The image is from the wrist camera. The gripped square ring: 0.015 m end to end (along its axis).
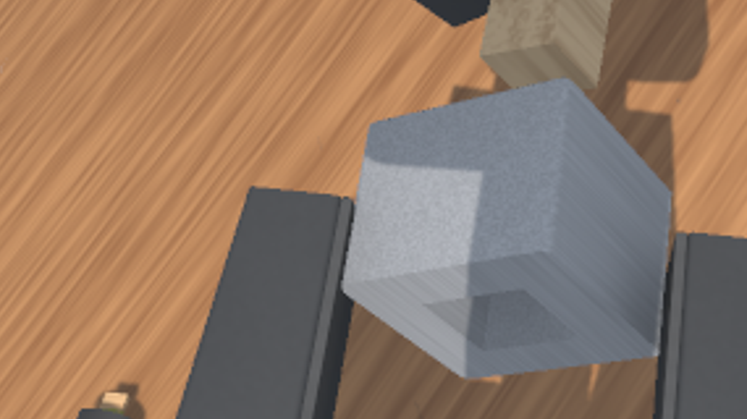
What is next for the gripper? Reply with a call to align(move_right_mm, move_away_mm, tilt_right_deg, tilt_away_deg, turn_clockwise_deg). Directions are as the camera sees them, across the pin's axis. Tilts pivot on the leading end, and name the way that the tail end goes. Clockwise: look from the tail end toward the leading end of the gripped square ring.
align(0.0, 0.0, -3, 5, 0)

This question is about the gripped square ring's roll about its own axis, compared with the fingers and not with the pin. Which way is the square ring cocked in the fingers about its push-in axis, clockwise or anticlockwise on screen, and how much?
anticlockwise, 31°

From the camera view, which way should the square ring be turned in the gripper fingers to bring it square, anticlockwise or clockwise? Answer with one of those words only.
clockwise
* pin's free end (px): (538, 72)
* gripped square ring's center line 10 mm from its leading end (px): (509, 267)
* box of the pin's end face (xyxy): [479, 42, 597, 99]
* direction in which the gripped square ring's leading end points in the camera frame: [0.12, -0.90, 0.43]
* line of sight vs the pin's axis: 60 degrees

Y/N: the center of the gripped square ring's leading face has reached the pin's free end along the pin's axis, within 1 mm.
no
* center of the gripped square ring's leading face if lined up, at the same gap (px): (522, 158)
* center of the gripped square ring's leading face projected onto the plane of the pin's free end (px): (538, 72)
